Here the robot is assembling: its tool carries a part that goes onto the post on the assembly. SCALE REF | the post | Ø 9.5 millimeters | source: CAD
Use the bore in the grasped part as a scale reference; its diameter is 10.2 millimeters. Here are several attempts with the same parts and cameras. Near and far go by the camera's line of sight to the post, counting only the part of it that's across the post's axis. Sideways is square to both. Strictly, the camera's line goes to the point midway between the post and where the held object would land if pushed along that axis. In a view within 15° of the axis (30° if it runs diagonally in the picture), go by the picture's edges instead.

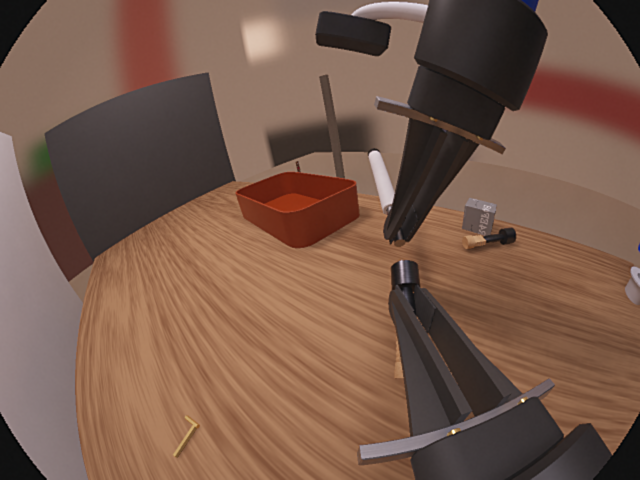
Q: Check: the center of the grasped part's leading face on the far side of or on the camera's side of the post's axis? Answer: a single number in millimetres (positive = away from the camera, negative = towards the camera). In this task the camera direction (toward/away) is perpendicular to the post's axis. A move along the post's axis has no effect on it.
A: 2
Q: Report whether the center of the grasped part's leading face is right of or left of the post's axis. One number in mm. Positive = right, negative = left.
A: -1

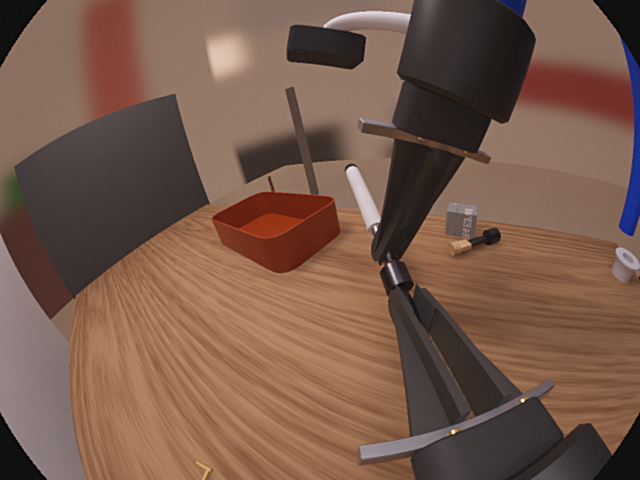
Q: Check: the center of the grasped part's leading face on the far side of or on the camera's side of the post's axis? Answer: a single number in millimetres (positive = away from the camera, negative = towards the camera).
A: -4

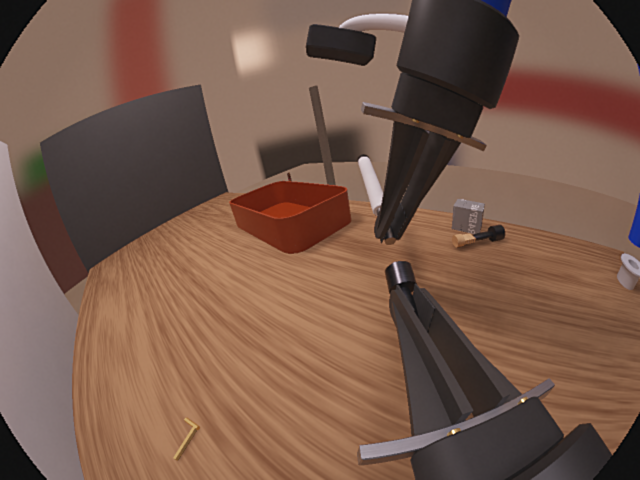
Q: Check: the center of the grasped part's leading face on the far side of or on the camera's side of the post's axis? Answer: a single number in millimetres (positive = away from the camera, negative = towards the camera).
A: 0
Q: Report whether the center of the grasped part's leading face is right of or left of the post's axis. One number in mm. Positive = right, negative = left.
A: 0

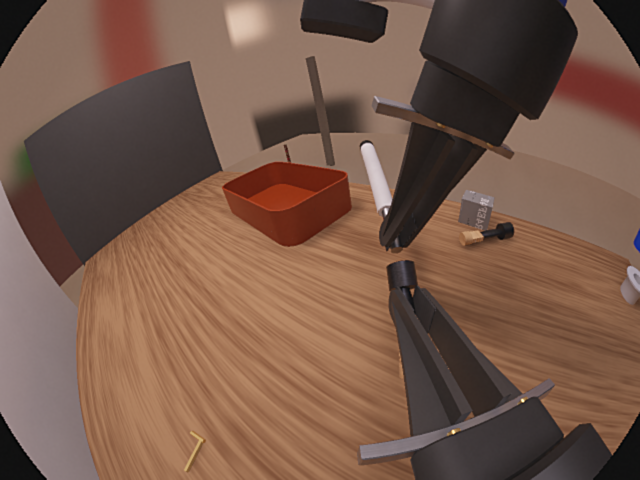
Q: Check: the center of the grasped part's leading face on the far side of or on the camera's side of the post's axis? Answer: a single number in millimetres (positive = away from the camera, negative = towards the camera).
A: 0
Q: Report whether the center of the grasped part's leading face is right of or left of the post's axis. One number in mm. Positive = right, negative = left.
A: 0

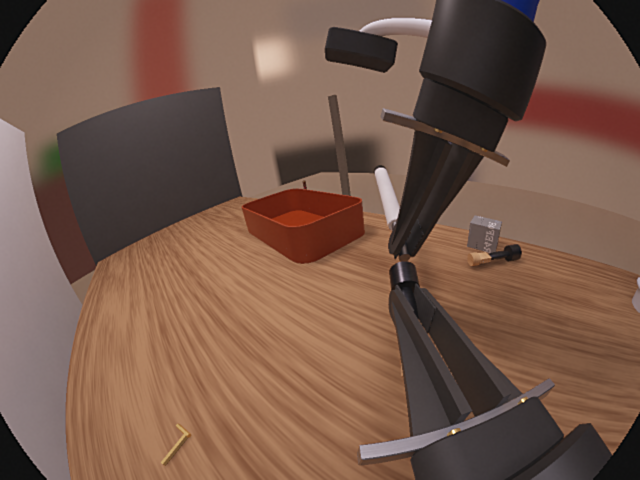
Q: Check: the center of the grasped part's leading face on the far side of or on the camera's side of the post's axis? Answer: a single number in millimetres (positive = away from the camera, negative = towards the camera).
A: 1
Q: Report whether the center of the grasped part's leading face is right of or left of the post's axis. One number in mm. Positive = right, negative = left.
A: -4

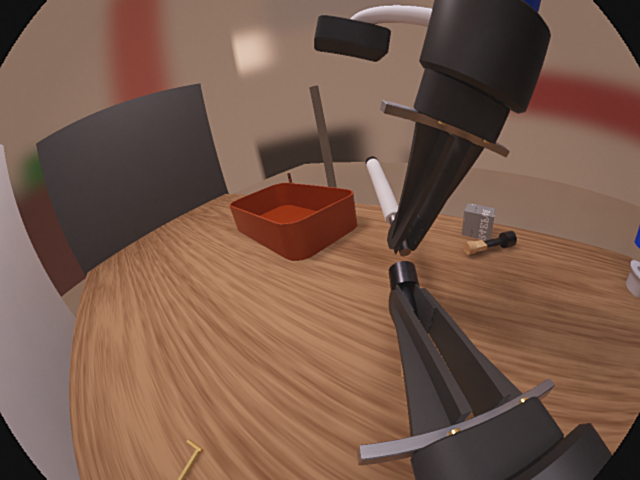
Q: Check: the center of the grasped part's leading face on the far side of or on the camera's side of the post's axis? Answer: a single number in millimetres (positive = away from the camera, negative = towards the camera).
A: 4
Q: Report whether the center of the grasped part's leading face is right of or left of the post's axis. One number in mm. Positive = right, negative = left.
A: -6

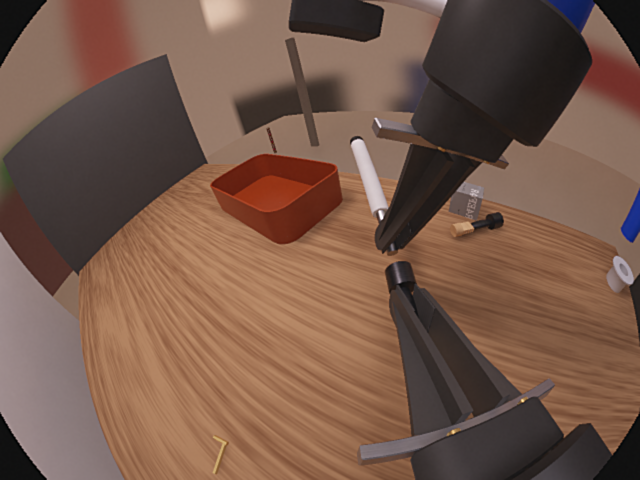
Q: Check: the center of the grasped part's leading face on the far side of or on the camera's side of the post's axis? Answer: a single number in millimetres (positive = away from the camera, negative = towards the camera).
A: -2
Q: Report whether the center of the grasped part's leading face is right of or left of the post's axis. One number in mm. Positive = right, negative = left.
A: 1

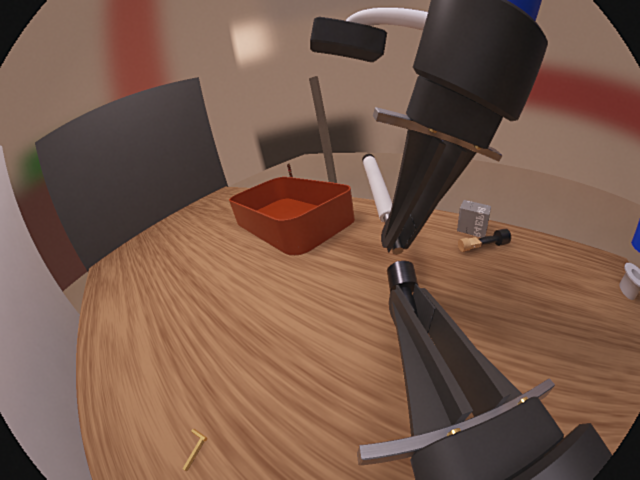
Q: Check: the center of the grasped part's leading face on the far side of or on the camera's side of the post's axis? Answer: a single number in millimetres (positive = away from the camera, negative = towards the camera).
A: -2
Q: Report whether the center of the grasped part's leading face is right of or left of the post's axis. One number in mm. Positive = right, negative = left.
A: -2
